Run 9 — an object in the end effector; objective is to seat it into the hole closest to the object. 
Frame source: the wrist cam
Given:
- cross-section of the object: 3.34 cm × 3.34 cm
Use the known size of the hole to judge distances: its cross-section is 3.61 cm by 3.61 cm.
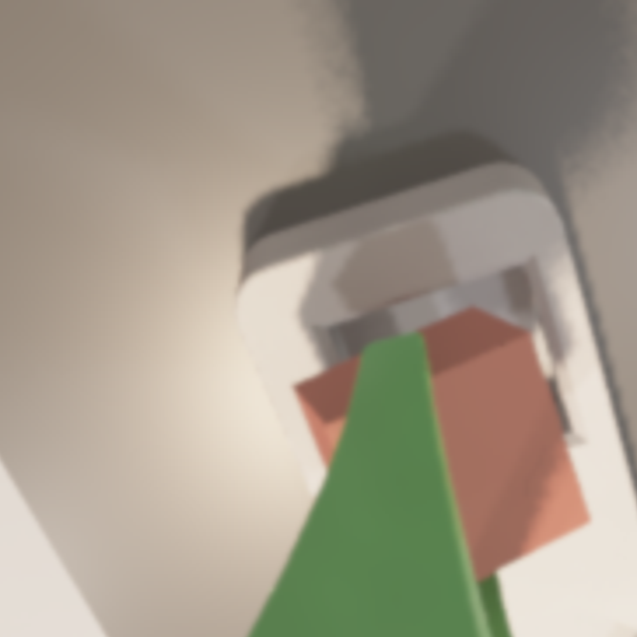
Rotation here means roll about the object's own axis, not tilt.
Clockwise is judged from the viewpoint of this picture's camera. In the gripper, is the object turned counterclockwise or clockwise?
clockwise
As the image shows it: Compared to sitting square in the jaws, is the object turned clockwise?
yes
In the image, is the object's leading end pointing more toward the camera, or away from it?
away
